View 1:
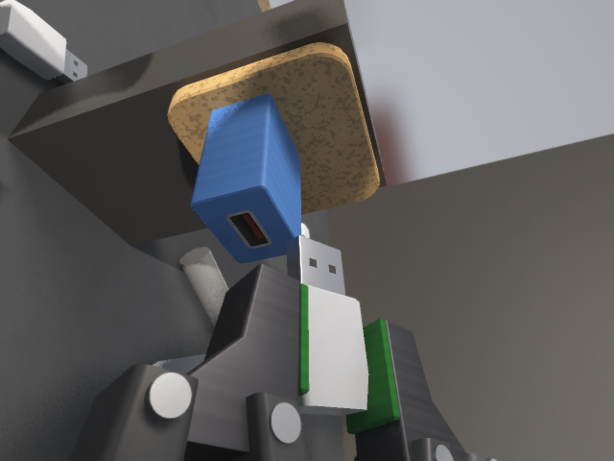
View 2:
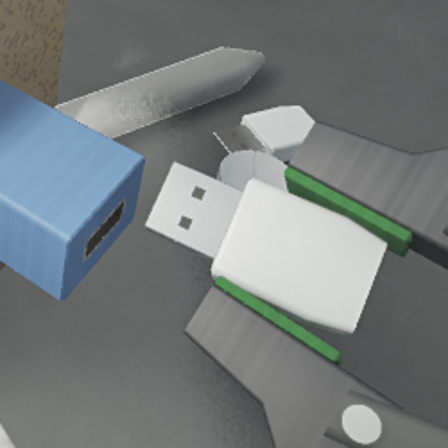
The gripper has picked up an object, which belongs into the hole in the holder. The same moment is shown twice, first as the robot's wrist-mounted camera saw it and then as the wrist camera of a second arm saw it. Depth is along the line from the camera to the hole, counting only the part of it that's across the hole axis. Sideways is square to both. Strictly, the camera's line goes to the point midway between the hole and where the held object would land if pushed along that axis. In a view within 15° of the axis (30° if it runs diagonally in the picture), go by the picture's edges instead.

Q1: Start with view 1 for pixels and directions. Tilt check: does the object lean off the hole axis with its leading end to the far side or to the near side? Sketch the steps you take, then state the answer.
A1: If it were straight, the object would be seen about 54° from end-on
It's seen about 61° from end-on
Its tail end leans 61 - 54 = 7° to the far side, so its leading end points to the near side
Final answer: Near side
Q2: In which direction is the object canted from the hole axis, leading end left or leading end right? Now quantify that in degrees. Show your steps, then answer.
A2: Leading end at (314, 246)
30 mm back along its center line: (324, 394)
If it were straight, that would be at (319, 390)
The difference has a component of 6.5 px right
At about 5.75 px/mm, that's 6.5 / 5.75 = 1.1 mm
Its tail end leans asin(1.1 / 30) = 2° that way, so its leading end points left
Final answer: 2 degrees left
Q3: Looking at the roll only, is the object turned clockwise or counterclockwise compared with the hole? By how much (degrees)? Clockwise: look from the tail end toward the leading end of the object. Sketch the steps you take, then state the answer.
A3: Across its leading end, its midline runs from (292, 238) to (334, 253)
Matched to the hole, that would run from (305, 233) to (321, 258)
So it's rolled about 33° counterclockwise
Final answer: 33 degrees counterclockwise
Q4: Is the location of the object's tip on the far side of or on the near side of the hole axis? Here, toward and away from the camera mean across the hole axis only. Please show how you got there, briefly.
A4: View 1: leading end at (314, 246), hole at (249, 230)
View 2: leading end at (159, 195), hole at (104, 229)
Let g be the gap along the axis, d the offset away from view 1's camera, and s the offset to the right in view 1
s ≈ 14.8 mm
In view 1 it looks 2.3 mm out along the axis: 0.79 g + 0.61 d - 0.06 s = 2.3
In view 2 it looks 5.1 mm out along the axis: 0.96 g + 0.23 d - 0.14 s = 5.1
Solving: g = 9.0 mm, d = -6.5 mm
Final answer: Near side
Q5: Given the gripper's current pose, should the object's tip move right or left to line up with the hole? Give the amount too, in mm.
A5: 14.8 mm left
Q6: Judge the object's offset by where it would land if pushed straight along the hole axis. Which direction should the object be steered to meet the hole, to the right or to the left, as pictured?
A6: It should be steered to the left.
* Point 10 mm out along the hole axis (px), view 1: (246, 265)
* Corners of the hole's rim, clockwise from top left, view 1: (229, 216), (248, 212), (269, 242), (251, 246)
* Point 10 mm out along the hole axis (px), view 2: (153, 258)
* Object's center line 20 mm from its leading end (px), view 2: (281, 250)
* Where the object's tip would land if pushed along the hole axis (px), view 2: (113, 170)
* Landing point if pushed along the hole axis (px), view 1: (312, 215)
